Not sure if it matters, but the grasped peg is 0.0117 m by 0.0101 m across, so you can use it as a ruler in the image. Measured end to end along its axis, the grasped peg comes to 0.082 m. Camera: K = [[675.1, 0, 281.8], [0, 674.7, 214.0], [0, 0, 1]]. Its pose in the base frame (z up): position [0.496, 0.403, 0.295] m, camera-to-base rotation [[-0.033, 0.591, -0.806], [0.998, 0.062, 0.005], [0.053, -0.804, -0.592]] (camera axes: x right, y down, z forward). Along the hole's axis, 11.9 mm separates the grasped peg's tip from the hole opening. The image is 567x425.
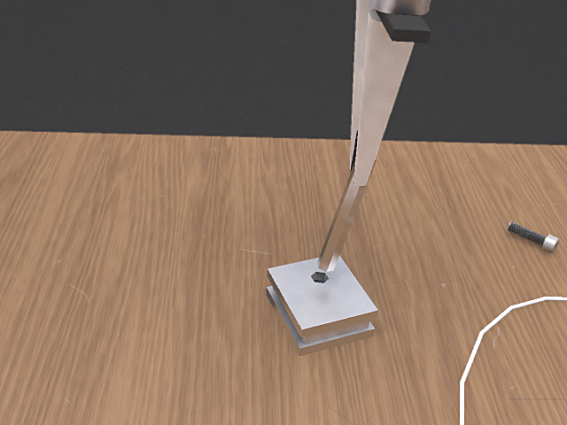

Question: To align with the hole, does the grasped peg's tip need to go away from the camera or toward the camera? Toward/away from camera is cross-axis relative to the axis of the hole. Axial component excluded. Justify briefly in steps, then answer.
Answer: Tip at (325, 266), hole at (319, 277)
Gap along the axis ≈ 11.9 mm
Pushed straight in, it lands at (323, 280)
Its miss has a component of 3.1 px toward the camera
Scale that way ≈ 1.03 px/mm
Offset = 3.1 / 1.03 = 3.0 mm
So: away

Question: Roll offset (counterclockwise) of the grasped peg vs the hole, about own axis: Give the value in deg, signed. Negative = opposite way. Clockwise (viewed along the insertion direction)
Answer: -17

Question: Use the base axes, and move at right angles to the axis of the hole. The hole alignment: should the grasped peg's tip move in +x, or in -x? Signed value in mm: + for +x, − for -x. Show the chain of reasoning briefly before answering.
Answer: Move right ≈ -2.6 mm, along [0.09, 1.00, 0.00]
Move away from the camera ≈ 3.0 mm, along [-1.00, 0.09, 0.00]
x: -2.6 × 0.09 + 3.0 × -1.0 = -3.2 mm
So: -3.2

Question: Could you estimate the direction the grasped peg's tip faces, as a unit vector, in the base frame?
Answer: [0.10, -0.21, -0.97]

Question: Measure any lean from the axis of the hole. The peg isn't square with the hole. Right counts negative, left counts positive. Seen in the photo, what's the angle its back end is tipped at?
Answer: -12°

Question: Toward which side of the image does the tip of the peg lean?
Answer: Left

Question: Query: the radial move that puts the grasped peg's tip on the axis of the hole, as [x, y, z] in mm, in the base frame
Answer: [-3.2, -2.3, 0.0]

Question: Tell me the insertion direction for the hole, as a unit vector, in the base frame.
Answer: [0.00, 0.00, -1.00]

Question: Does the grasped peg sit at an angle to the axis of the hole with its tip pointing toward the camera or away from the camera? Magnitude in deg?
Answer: 7° toward

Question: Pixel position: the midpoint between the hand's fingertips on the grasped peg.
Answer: (357, 178)

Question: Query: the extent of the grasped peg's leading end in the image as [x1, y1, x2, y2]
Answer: [317, 262, 332, 271]

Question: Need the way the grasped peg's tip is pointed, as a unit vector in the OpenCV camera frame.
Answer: [-0.27, 0.83, 0.50]

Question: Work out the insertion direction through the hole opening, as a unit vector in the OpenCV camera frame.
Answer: [-0.05, 0.80, 0.59]

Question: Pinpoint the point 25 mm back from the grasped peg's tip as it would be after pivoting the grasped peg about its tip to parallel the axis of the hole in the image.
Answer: (328, 235)
